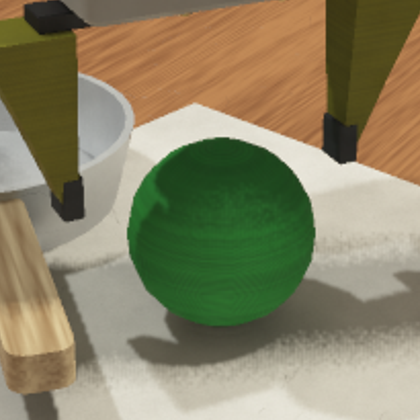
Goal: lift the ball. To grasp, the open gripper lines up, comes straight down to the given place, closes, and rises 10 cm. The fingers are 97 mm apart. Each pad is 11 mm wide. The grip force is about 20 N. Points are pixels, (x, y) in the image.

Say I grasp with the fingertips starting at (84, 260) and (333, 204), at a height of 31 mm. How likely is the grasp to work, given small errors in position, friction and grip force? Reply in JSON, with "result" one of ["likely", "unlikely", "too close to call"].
{"result": "likely"}
